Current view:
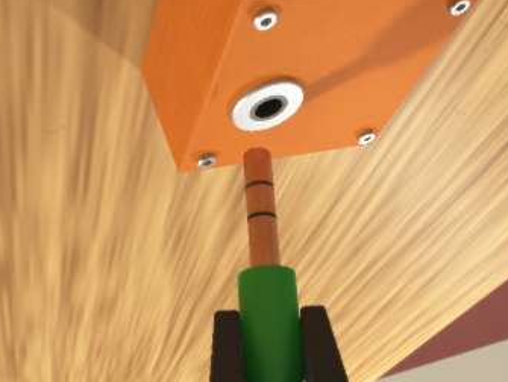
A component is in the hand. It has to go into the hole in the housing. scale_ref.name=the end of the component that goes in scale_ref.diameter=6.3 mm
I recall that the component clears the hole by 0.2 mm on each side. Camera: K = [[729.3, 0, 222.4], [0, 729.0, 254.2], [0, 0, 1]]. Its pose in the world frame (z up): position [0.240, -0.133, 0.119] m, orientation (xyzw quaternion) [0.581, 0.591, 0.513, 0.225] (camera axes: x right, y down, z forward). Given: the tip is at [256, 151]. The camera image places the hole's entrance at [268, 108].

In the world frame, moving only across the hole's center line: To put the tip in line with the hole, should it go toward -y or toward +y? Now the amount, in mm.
+y, 3.4 mm

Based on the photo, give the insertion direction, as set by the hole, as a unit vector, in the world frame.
[0.00, 0.00, -1.00]

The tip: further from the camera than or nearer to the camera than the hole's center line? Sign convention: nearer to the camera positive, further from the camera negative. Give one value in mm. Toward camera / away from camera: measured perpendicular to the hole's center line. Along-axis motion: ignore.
-4.3

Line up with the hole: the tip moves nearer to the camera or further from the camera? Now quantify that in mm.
Nearer, 4.3 mm

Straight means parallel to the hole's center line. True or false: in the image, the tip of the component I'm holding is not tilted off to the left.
True

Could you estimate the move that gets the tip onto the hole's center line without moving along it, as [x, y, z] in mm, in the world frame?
[-6.9, 3.4, 0.0]

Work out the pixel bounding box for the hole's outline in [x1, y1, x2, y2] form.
[254, 98, 282, 117]

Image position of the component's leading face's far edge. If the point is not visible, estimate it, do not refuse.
[258, 156]

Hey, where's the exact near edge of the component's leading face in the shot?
[254, 147]

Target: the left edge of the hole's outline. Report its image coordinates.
[254, 114]

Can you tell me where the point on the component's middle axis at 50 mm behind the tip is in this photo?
[273, 369]

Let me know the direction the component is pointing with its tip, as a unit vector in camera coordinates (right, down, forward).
[-0.05, -0.92, 0.39]

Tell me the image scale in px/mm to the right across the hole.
4.5

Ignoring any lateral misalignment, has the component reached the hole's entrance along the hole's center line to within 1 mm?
No

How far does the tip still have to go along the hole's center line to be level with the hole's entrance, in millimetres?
6.4 mm

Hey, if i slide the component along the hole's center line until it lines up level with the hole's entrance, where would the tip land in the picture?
[247, 129]

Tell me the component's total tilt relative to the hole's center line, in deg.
16.5°
